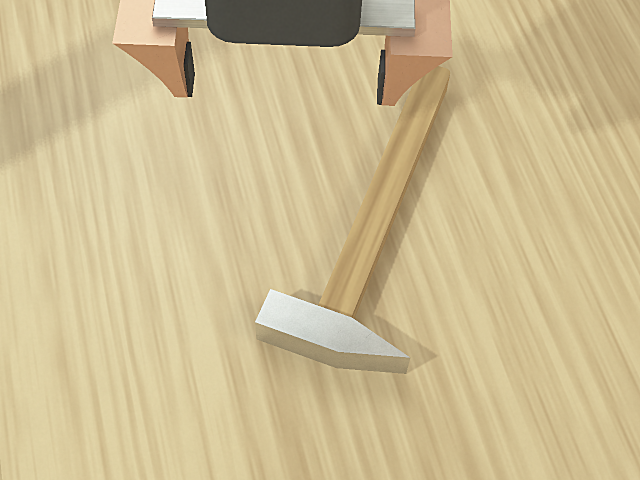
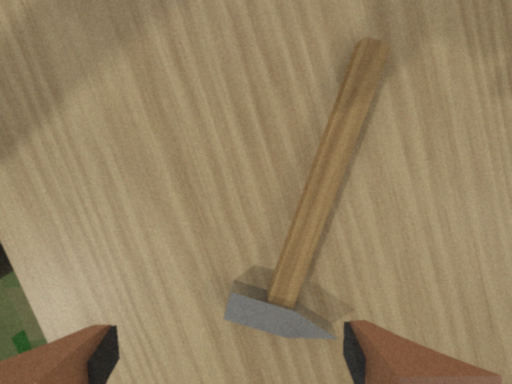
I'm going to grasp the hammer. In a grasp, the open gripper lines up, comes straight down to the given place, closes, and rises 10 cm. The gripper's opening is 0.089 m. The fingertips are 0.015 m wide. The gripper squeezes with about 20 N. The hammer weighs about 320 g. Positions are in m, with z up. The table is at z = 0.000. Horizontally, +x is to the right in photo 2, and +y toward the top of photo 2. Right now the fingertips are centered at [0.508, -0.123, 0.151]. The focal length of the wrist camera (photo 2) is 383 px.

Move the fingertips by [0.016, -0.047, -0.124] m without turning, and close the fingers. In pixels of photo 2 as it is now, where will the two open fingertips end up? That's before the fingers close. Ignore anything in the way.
[202, 303] and [323, 301]

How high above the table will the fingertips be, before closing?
0.027 m

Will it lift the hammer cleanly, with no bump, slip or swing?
No

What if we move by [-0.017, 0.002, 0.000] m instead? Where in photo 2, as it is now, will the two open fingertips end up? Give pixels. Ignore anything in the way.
[74, 336] and [299, 332]

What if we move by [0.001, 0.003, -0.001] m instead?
[122, 331] and [345, 327]

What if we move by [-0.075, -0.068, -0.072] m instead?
[43, 374] and [188, 372]

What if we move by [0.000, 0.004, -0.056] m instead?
[154, 275] and [319, 272]

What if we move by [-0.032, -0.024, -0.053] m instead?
[97, 325] and [260, 322]

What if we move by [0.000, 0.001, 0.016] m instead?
[102, 366] and [353, 362]
